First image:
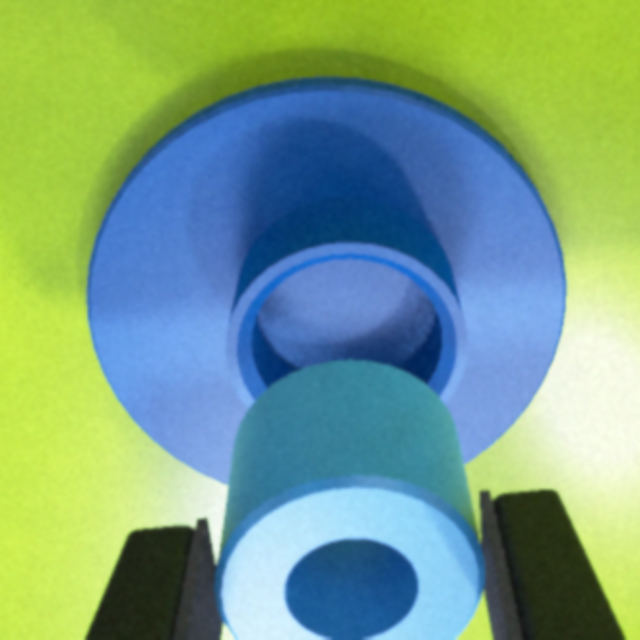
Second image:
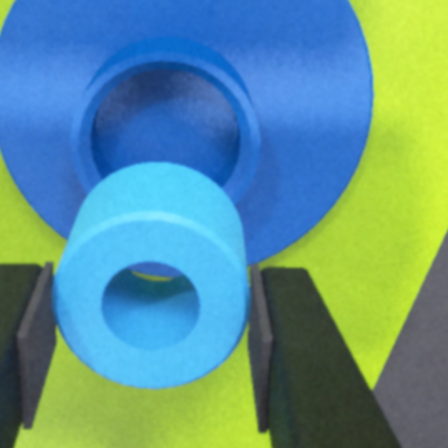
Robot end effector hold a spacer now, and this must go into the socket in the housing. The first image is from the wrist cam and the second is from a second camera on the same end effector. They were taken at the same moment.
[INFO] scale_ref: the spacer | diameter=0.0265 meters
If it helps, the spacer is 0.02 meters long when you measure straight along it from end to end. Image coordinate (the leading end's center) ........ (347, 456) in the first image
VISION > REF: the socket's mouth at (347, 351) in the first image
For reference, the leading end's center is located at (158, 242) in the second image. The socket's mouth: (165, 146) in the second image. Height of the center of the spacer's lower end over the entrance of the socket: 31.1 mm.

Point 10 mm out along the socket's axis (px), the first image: (348, 391)
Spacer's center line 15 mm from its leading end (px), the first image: (350, 553)
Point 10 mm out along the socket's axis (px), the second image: (163, 163)
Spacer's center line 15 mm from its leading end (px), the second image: (152, 288)
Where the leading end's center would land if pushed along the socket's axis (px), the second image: (164, 174)
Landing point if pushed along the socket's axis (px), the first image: (345, 318)

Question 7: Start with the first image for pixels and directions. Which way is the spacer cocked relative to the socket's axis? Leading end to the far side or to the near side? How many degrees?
0°

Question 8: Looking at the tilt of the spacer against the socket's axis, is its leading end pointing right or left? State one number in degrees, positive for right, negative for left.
-1

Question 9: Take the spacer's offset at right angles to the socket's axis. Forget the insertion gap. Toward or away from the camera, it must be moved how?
Away from the camera

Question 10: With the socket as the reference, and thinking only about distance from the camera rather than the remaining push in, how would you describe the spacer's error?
Closer to the camera than the target
